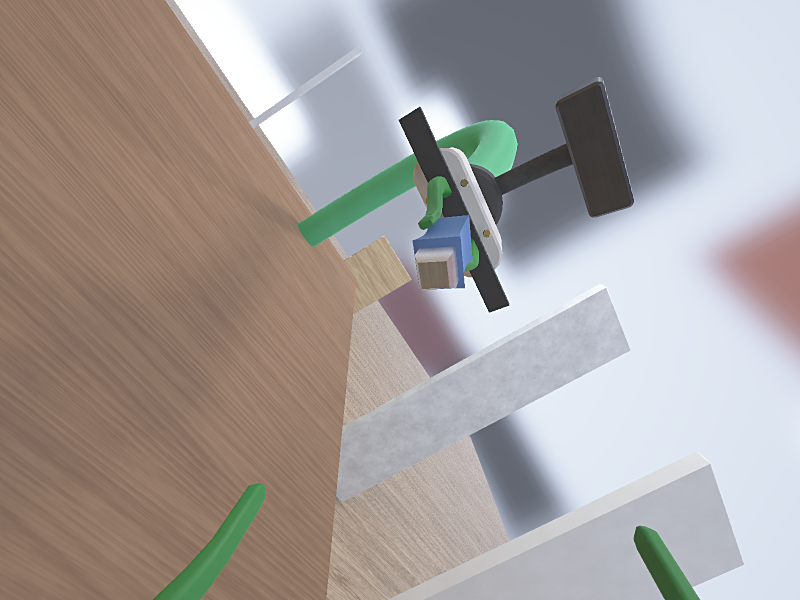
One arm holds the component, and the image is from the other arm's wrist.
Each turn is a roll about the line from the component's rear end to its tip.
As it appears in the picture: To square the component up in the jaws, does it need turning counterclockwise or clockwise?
Counterclockwise
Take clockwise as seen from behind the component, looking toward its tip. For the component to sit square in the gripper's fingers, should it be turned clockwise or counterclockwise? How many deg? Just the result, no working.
20° clockwise
